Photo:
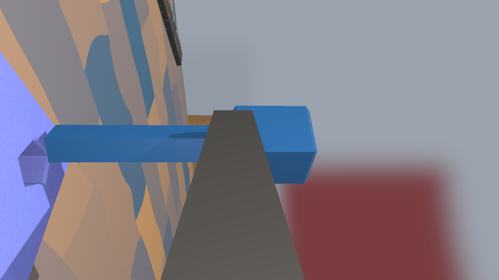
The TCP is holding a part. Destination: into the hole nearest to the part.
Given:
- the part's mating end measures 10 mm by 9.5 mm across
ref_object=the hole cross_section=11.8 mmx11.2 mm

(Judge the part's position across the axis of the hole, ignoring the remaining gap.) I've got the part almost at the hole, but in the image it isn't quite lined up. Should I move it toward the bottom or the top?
bottom

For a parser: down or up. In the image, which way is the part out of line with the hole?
up

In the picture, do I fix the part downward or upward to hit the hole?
Fix it downward in the picture.

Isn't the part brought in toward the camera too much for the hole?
No
